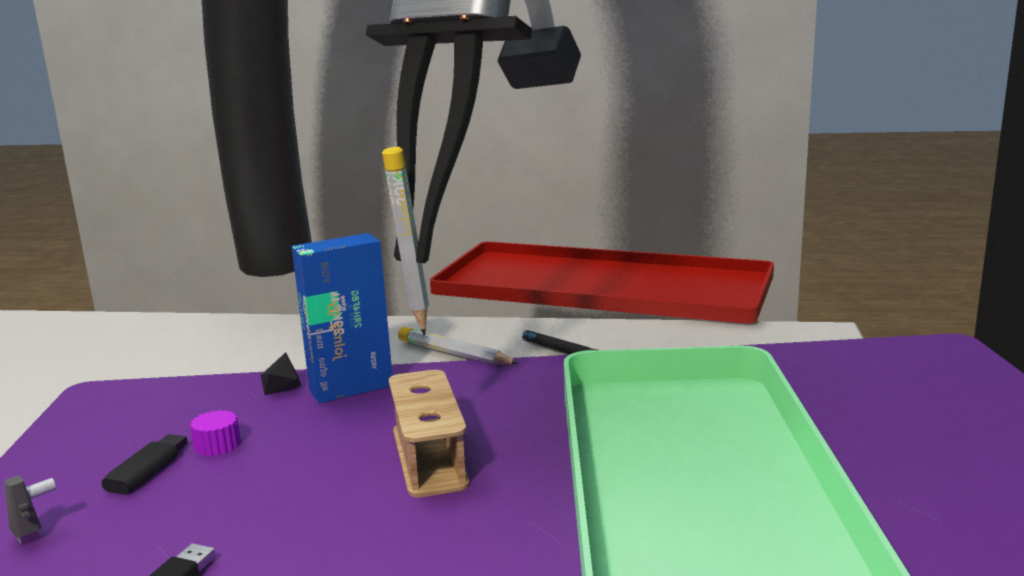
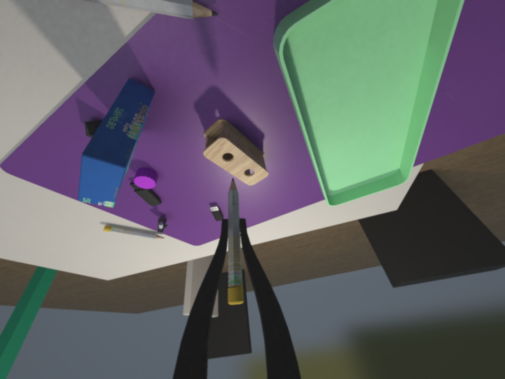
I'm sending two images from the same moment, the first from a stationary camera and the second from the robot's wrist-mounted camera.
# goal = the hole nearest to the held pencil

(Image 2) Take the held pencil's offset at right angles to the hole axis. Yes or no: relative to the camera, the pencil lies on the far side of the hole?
No
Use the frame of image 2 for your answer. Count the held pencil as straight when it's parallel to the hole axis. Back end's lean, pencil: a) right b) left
b
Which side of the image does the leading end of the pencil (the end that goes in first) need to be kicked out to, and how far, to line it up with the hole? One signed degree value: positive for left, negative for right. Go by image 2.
2°
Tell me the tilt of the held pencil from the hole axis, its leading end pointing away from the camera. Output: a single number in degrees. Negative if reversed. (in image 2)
-5
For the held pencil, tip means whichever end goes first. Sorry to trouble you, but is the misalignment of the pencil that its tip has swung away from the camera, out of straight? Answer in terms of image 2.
No
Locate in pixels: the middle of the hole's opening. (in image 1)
(420, 388)
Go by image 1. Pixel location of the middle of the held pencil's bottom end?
(424, 334)
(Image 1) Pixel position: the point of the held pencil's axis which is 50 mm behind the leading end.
(408, 242)
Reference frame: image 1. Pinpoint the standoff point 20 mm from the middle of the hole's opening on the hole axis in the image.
(417, 352)
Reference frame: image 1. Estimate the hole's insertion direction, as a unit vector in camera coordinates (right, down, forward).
[0.04, 0.94, 0.33]
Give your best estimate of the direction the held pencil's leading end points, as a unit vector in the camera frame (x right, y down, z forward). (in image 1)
[0.12, 0.92, 0.38]
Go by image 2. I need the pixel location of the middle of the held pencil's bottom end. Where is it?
(232, 178)
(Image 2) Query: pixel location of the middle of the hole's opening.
(227, 157)
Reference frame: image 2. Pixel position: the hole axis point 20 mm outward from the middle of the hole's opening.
(228, 172)
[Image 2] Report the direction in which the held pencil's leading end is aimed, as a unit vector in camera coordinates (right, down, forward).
[-0.07, -0.84, 0.54]
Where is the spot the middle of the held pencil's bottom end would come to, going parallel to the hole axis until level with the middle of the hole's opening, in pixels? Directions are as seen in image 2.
(231, 155)
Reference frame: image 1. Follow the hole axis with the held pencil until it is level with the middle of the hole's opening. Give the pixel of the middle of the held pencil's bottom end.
(428, 387)
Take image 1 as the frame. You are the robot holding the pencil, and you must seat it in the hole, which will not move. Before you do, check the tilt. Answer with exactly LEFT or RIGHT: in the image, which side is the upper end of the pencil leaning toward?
LEFT
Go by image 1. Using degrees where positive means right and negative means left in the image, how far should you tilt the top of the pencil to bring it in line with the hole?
5°
